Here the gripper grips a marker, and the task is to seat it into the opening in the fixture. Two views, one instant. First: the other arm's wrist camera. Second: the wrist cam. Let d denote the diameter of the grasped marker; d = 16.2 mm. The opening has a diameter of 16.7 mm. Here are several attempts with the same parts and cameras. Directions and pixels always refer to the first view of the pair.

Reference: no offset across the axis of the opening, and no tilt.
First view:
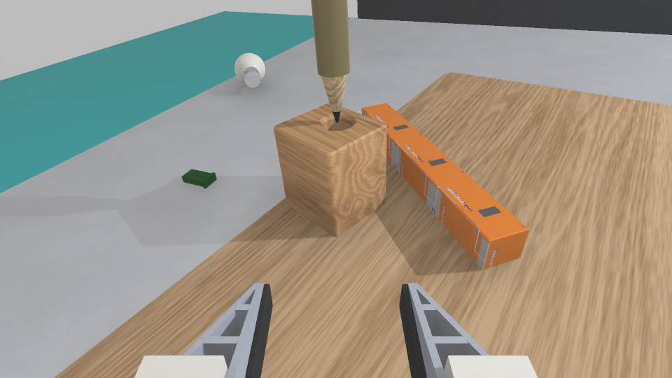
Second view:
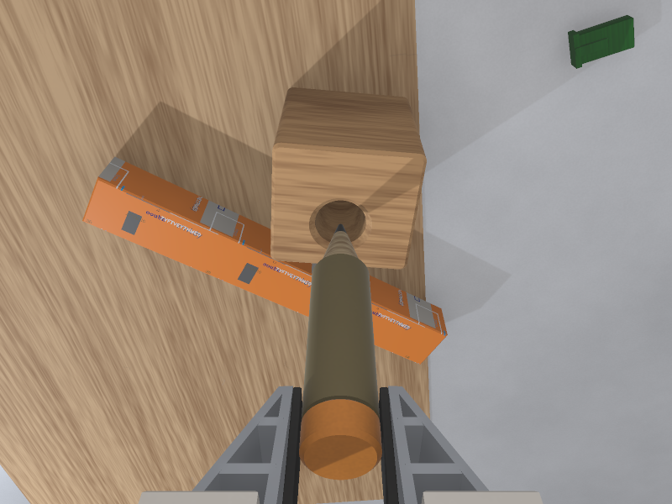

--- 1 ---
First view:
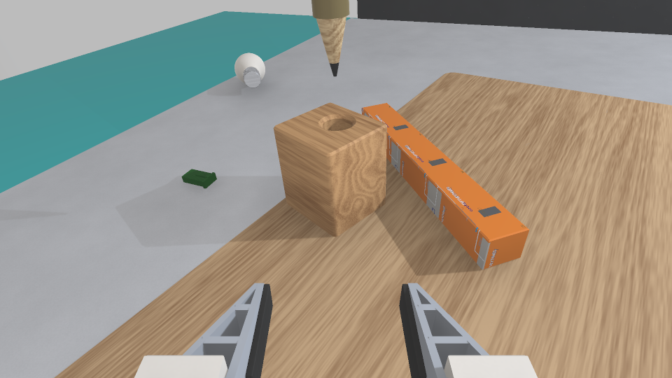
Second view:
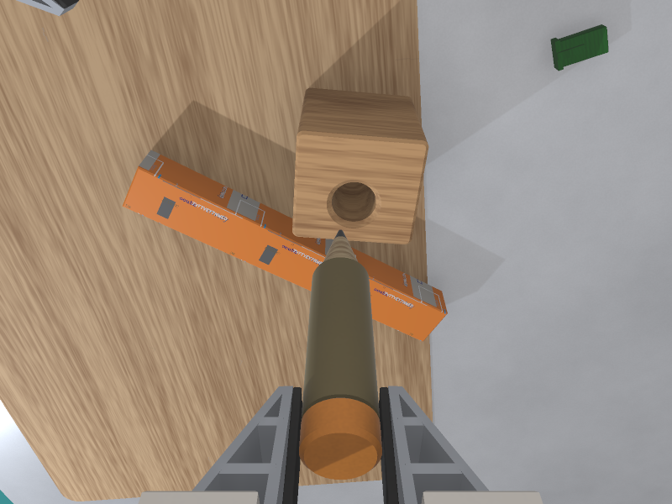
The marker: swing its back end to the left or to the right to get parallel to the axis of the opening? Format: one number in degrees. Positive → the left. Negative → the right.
0
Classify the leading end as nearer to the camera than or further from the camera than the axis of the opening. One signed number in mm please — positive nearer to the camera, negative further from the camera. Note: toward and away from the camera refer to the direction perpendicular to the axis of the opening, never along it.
6.7
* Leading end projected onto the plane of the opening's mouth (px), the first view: (338, 127)
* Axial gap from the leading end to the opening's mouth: 27.5 mm

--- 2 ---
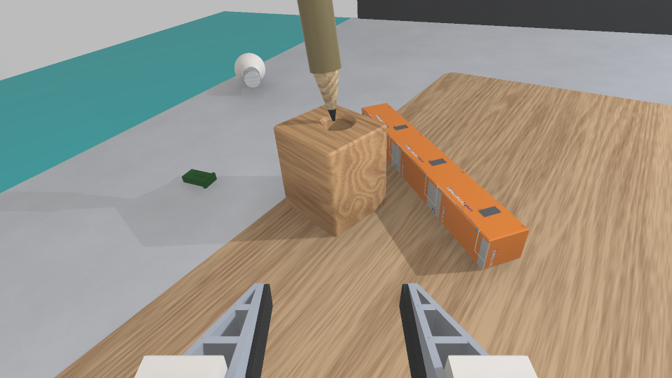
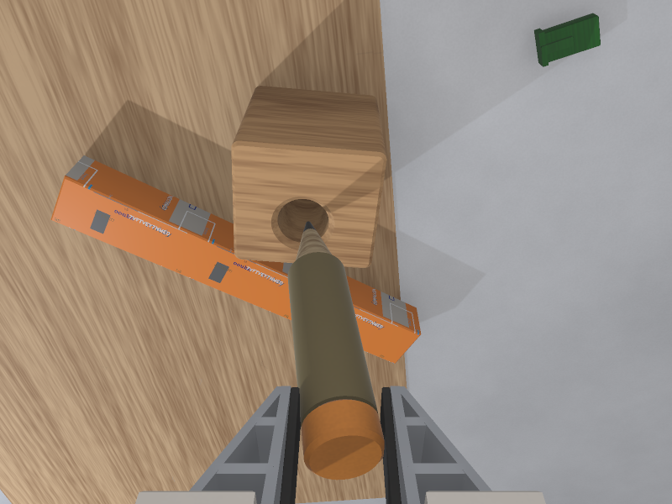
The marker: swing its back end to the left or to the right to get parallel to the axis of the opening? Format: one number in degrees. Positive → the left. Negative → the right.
-5
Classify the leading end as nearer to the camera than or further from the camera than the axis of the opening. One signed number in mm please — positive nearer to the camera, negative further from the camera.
-0.7
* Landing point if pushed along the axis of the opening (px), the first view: (333, 121)
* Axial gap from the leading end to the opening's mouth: 0.6 mm

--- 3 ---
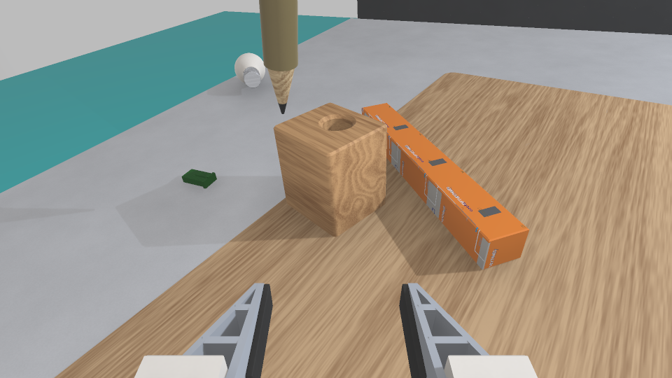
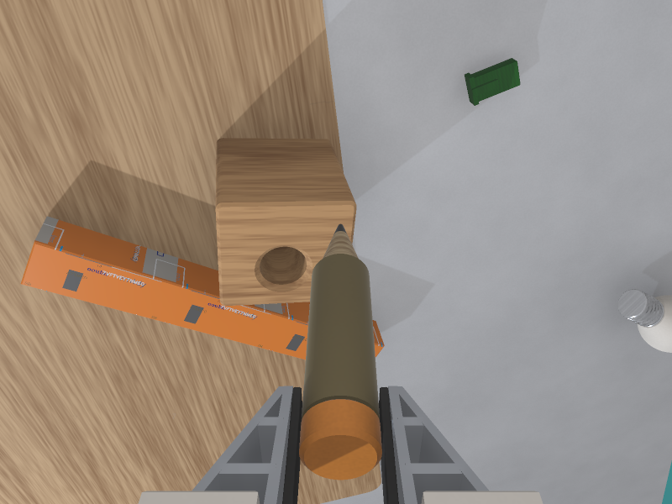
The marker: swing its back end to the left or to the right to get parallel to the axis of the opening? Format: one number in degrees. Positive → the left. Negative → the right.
6
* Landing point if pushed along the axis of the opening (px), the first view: (285, 127)
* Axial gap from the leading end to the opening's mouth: 8.2 mm

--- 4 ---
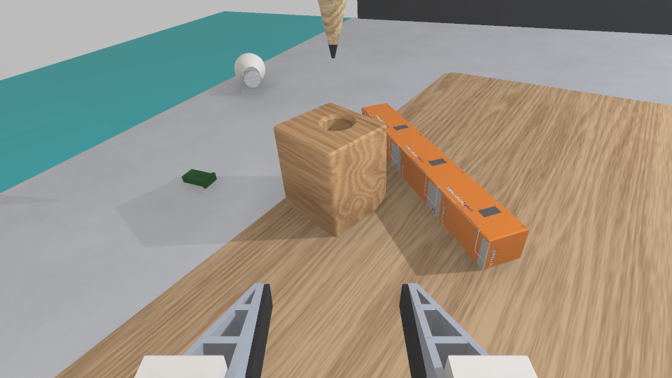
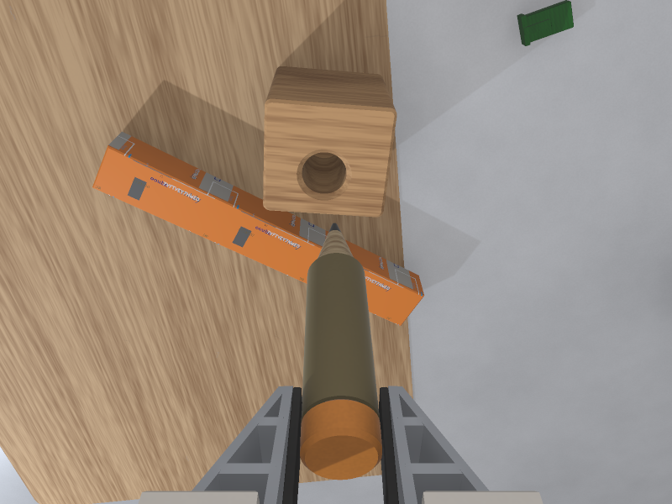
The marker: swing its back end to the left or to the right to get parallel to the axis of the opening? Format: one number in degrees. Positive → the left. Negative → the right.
3
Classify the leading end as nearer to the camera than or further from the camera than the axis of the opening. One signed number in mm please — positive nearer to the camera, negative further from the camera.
-4.8
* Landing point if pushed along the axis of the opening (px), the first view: (337, 118)
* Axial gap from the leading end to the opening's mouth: 32.7 mm
